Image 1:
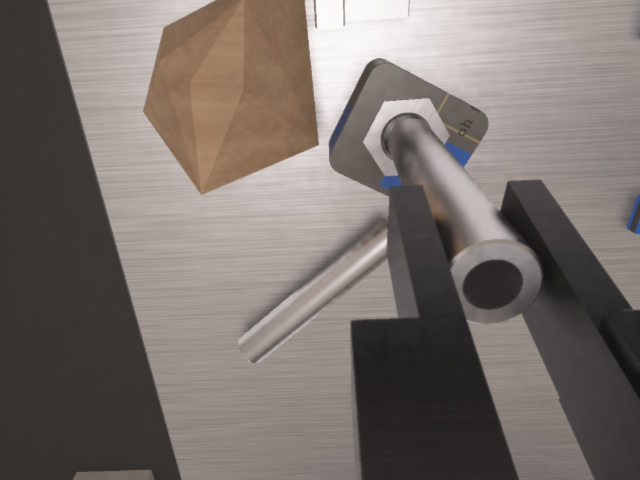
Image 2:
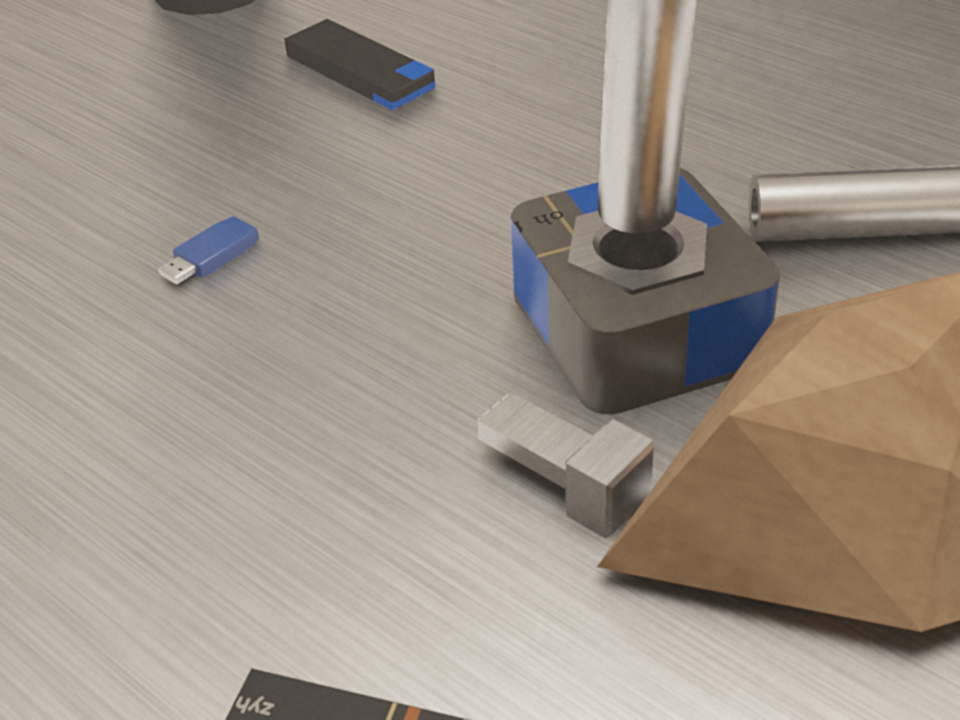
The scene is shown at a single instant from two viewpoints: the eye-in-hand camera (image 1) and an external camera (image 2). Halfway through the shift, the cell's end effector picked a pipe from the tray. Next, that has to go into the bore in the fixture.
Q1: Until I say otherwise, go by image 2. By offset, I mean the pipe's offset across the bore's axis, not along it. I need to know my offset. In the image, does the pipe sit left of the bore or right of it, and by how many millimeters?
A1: Left of it, 0.7 mm
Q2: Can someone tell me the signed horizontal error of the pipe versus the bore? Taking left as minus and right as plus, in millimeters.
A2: -0.7 mm
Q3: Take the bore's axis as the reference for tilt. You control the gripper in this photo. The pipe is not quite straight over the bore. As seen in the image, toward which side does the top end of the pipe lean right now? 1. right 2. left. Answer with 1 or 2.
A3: 1
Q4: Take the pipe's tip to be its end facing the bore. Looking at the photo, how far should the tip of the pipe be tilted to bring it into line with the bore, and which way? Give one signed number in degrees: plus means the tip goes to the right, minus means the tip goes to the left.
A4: 2°
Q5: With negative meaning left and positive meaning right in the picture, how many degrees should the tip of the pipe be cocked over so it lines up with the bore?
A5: 2°
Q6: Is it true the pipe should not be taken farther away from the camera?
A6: No
